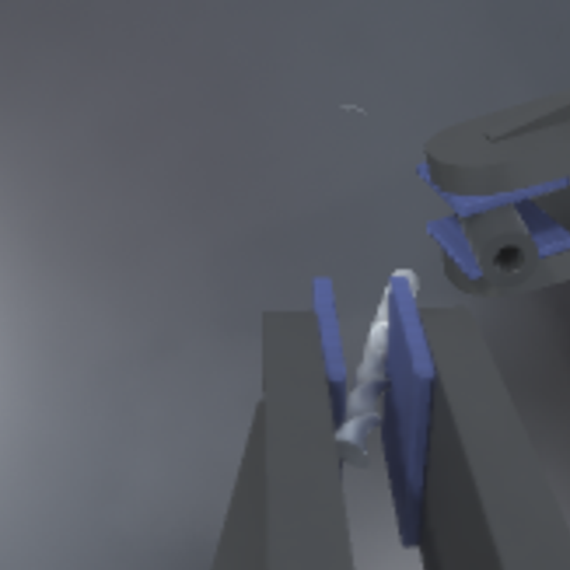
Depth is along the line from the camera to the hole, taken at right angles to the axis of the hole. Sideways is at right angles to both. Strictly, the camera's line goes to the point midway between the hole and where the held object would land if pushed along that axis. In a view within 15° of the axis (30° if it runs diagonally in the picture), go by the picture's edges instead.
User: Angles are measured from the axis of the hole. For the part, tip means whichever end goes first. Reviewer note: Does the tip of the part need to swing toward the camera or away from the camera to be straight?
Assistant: The tip needs to swing 17° toward the camera.
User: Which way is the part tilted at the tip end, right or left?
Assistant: Right
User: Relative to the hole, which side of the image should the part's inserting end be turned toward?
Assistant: Left
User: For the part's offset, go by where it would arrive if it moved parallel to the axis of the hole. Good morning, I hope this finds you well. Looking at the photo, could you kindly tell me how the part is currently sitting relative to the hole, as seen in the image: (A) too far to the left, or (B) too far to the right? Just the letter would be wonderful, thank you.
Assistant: A
